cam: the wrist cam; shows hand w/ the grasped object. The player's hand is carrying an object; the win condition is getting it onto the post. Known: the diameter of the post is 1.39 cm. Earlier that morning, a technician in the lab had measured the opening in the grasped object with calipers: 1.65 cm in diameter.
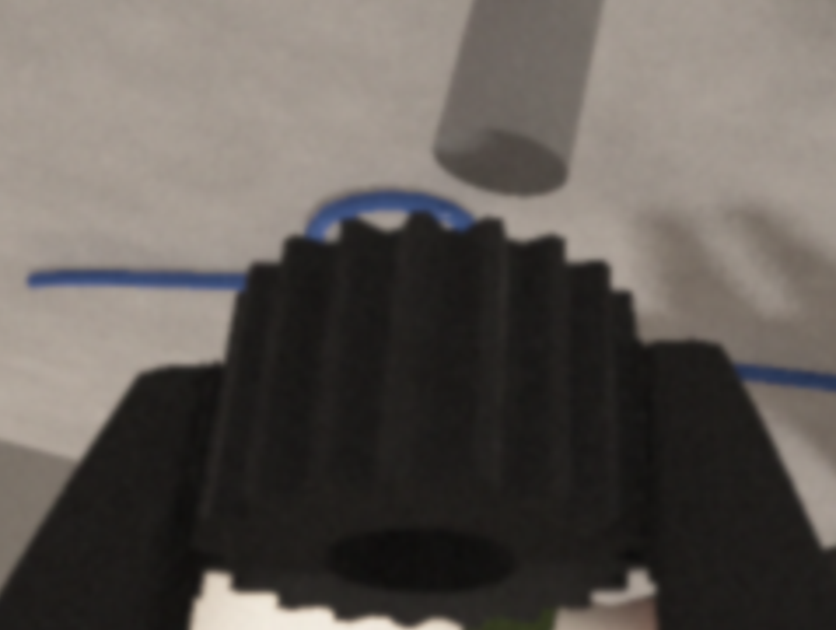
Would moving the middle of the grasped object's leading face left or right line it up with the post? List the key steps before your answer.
Leading end at (438, 319), post at (500, 163)
Gap along the axis ≈ 16.2 mm
Pushed straight on, it lands at (475, 169)
Its miss has a component of 22.2 px left
Scale that way ≈ 9.93 px/mm
Offset = 22.2 / 9.93 = 2.2 mm
Answer: Right
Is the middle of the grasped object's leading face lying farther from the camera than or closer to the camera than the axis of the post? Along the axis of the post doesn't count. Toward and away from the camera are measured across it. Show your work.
Leading end at (438, 319), post at (500, 163)
Gap along the axis ≈ 16.2 mm
Pushed straight on, it lands at (475, 169)
Its miss has a component of 11.7 px farther from the camera
Scale that way ≈ 4.5 px/mm
Offset = 11.7 / 4.5 = 2.6 mm
Answer: Farther
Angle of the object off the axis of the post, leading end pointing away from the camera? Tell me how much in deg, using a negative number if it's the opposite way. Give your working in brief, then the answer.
If it were straight, the object would be seen about 70° from end-on
It's seen about 62° from end-on
Its back end leans 70 - 62 = 8° closer to the camera, so its leading end points farther from the camera
Answer: 8
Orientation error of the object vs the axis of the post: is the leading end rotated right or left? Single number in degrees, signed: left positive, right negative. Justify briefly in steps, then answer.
Leading end at (438, 319)
20 mm back along its center line: (423, 531)
If it were straight, that would be at (384, 535)
The difference has a component of 37.2 px right
At about 11.68 px/mm, that's 37.2 / 11.68 = 3.2 mm
Its back end leans asin(3.2 / 20) = 9° that way, so its leading end points left
Answer: 9
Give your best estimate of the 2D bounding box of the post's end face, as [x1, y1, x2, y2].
[432, 127, 568, 196]
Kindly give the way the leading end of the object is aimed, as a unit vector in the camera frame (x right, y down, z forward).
[0.00, -0.77, 0.64]
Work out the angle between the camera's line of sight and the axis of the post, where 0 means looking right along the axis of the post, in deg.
63
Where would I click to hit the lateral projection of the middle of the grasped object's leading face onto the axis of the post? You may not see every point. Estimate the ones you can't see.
(463, 315)
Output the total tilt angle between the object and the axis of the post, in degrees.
12
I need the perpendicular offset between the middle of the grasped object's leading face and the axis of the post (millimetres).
3.4
